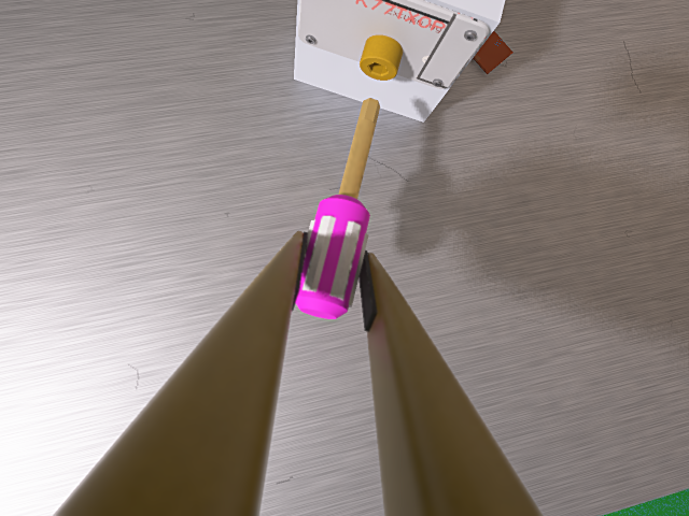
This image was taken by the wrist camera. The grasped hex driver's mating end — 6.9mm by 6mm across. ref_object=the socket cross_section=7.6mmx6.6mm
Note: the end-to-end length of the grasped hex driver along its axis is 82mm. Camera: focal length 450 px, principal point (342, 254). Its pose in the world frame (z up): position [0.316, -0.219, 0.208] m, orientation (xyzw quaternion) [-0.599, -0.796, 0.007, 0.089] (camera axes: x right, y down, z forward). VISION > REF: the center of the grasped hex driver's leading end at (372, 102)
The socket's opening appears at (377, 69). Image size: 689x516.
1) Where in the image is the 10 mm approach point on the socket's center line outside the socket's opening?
(371, 93)
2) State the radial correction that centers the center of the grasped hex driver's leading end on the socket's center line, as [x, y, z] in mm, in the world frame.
[0.0, -1.3, 0.3]
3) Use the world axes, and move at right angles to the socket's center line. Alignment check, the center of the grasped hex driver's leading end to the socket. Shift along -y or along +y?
-y
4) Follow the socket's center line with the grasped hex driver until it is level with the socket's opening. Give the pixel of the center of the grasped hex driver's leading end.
(381, 71)
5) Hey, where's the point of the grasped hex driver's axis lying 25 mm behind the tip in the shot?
(357, 160)
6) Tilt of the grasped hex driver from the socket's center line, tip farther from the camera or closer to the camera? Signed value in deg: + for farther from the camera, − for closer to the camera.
9
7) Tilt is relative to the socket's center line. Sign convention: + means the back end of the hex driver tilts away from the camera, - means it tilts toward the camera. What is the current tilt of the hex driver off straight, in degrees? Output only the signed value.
-9
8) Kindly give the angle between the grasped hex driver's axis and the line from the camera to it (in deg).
54
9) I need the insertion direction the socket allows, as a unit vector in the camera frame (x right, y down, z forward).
[0.27, -0.95, 0.15]
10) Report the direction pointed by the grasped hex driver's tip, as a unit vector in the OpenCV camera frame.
[0.23, -0.93, 0.30]
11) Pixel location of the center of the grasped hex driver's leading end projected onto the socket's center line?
(368, 101)
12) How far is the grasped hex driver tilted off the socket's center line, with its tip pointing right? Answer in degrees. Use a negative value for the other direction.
-1
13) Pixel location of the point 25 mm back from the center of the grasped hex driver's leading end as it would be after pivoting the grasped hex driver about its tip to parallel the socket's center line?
(354, 163)
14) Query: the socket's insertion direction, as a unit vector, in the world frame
[-1.00, 0.00, 0.00]
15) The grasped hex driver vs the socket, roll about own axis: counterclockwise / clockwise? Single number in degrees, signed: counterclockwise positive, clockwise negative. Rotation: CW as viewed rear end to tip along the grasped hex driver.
-3
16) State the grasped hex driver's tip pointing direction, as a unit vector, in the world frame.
[-0.99, -0.01, -0.16]
